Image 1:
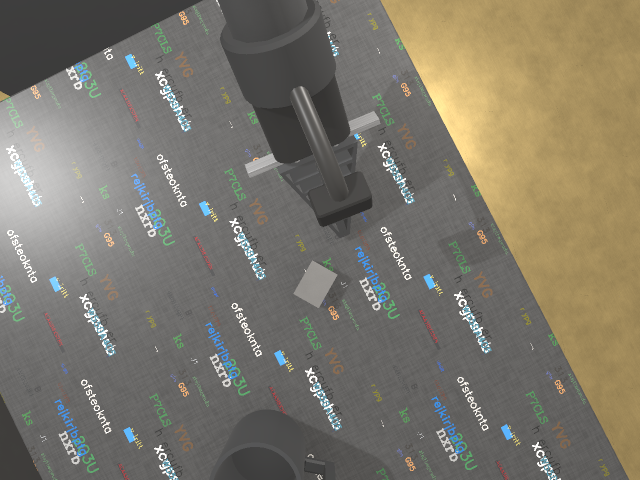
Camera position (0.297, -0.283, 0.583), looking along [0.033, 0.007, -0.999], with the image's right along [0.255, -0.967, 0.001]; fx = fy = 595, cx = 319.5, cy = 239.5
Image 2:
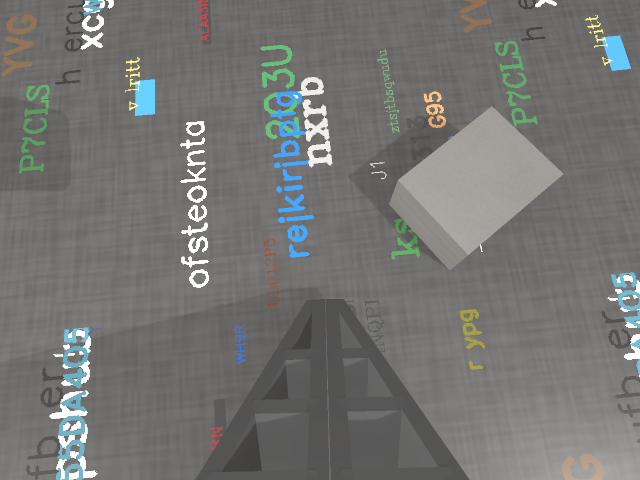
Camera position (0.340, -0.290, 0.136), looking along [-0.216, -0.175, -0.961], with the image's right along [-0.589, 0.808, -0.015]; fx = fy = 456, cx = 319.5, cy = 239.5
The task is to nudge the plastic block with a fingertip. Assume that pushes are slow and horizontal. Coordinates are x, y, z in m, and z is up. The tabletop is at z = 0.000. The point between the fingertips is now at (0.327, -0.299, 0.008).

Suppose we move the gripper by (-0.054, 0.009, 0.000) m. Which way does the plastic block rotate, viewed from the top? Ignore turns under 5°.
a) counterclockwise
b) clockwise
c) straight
b
